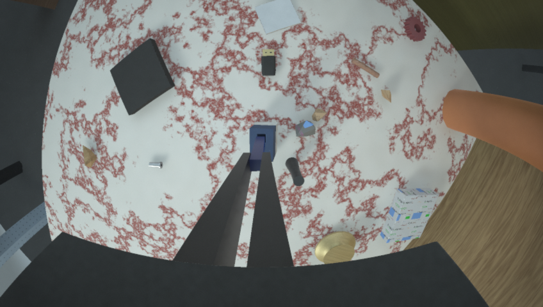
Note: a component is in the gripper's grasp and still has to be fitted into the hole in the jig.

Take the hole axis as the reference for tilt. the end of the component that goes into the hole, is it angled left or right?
left
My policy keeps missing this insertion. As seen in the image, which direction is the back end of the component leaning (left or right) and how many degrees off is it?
Right, 8 degrees
